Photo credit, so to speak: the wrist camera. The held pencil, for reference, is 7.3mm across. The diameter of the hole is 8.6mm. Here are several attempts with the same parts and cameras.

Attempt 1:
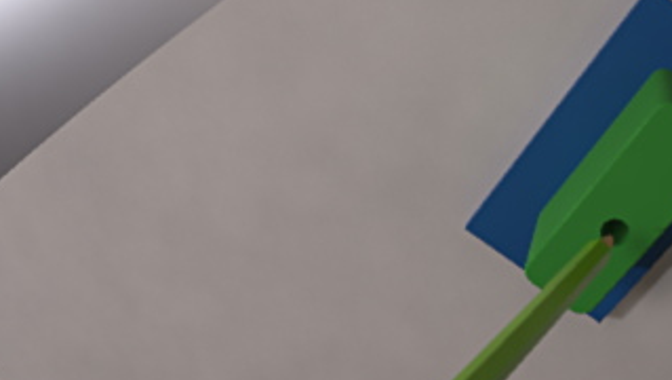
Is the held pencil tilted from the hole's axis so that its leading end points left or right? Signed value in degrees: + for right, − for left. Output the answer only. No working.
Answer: 15.0

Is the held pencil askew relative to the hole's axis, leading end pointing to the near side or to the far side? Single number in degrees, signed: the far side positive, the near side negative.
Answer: 5.3
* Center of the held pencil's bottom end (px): (613, 235)

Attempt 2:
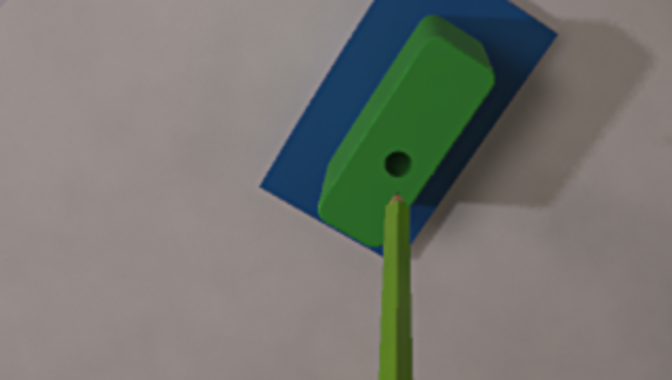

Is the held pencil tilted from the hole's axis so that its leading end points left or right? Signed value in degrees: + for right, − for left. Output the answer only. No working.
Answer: 0.0

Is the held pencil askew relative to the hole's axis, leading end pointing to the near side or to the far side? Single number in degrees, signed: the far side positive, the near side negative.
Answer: 0.0
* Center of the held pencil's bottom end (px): (397, 193)
